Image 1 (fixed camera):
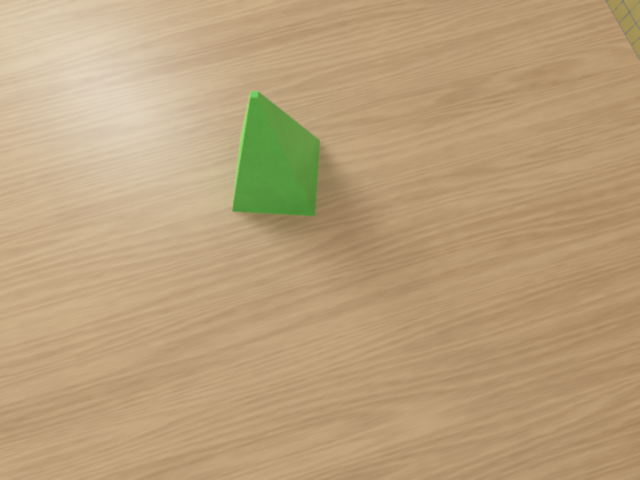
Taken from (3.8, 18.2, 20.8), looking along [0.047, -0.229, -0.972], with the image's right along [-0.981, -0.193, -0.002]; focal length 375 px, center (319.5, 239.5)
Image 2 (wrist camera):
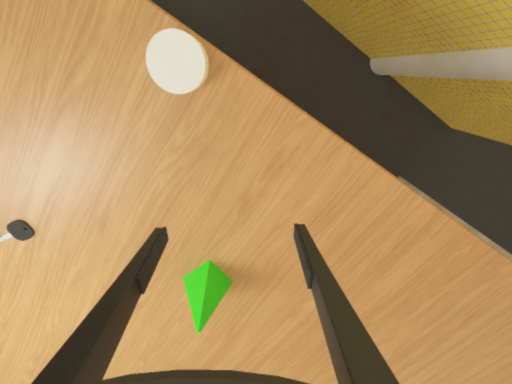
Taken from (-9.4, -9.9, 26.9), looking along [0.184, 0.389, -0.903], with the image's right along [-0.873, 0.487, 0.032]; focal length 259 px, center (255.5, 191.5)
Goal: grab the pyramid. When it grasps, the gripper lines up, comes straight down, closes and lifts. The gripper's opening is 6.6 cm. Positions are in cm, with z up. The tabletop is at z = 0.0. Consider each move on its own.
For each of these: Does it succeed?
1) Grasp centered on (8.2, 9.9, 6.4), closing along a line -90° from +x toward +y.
Yes
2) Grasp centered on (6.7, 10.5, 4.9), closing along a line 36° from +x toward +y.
No
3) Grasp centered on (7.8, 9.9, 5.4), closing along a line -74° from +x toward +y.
Yes
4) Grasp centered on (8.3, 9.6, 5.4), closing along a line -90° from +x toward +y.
Yes
